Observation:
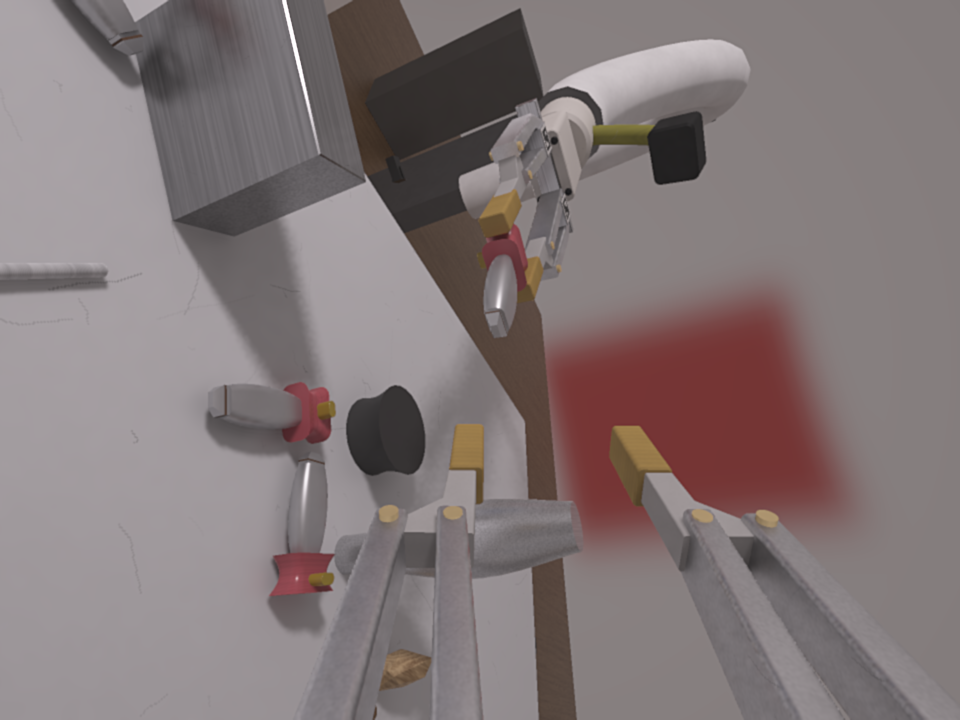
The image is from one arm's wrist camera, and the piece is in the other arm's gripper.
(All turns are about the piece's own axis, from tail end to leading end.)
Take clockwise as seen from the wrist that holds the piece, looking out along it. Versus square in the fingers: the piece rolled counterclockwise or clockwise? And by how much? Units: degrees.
counterclockwise, 6°
